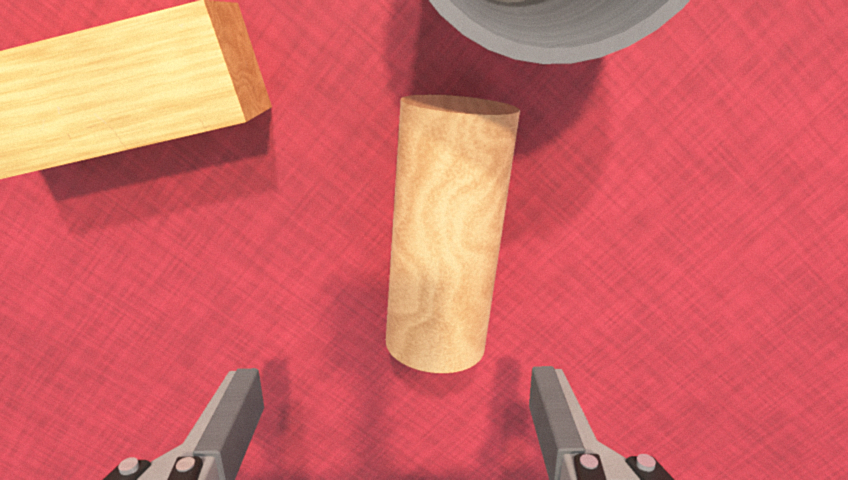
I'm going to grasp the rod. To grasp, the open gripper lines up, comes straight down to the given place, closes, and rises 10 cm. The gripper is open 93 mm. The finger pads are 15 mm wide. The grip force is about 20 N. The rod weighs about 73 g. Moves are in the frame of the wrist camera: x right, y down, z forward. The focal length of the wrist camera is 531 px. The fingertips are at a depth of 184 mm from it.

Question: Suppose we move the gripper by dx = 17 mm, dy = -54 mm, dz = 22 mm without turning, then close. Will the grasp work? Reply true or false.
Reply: true

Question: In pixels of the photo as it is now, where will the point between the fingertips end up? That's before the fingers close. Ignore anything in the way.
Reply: (443, 232)
